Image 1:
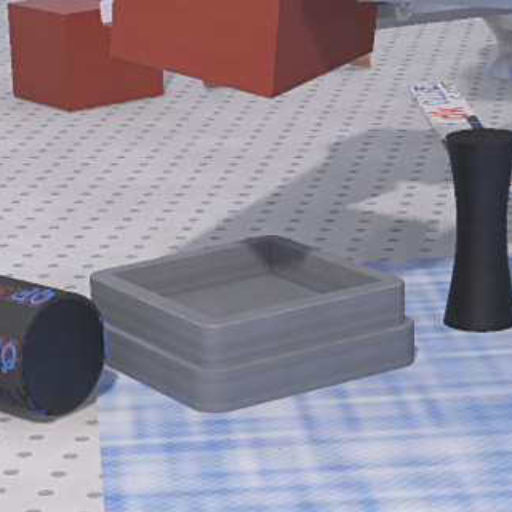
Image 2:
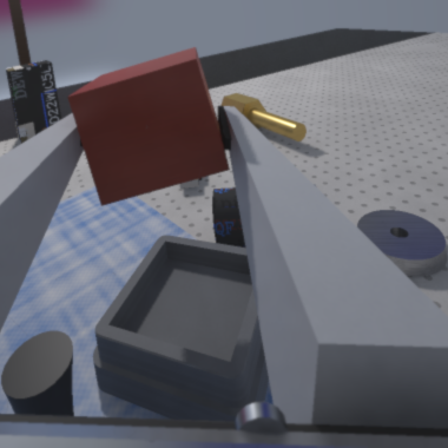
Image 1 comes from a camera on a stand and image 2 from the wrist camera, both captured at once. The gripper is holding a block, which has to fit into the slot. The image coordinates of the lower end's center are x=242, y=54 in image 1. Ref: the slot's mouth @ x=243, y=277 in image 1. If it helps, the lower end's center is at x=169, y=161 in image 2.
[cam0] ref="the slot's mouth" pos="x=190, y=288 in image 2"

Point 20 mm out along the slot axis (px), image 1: x=240, y=188
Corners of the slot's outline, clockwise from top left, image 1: x=109, y=273, x=269, y=239, x=383, y=280, x=214, y=318
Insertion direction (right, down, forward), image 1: [0.06, 0.94, 0.32]
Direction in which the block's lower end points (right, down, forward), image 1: [-0.02, 0.89, 0.46]
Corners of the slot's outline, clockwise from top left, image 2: x=165, y=241, x=262, y=258, x=230, y=361, x=108, y=324
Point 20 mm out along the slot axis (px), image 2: x=183, y=237
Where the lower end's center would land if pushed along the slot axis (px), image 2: x=188, y=290
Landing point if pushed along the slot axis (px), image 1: x=249, y=276
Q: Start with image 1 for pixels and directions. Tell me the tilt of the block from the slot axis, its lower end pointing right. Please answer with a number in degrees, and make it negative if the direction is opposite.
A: -6
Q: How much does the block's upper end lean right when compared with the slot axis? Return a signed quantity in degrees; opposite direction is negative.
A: 6
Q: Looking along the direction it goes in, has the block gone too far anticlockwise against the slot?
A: Yes
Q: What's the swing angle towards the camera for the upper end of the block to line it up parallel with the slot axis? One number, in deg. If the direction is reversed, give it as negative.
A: -8
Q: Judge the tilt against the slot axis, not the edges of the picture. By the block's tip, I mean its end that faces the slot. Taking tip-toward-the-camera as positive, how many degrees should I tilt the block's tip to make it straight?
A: 8 degrees
